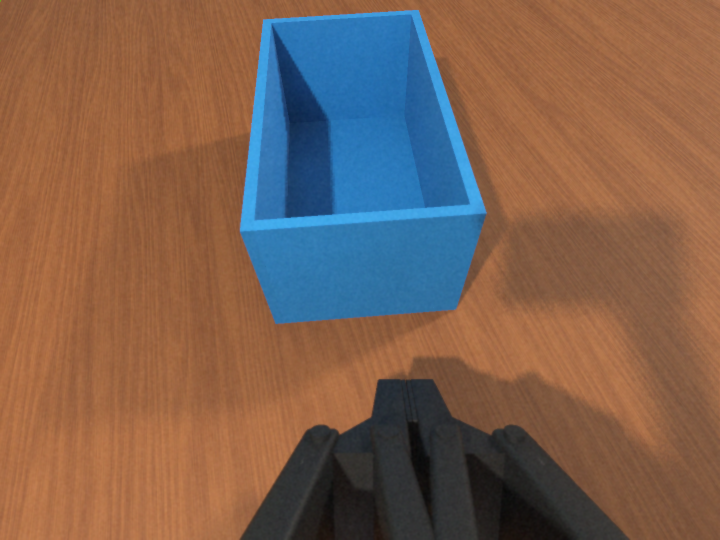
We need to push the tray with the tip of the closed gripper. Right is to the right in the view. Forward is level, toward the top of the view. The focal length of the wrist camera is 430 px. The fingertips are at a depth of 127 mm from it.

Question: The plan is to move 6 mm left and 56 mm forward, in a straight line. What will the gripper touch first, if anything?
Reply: The tray

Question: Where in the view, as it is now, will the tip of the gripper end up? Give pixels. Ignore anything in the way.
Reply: [379, 263]
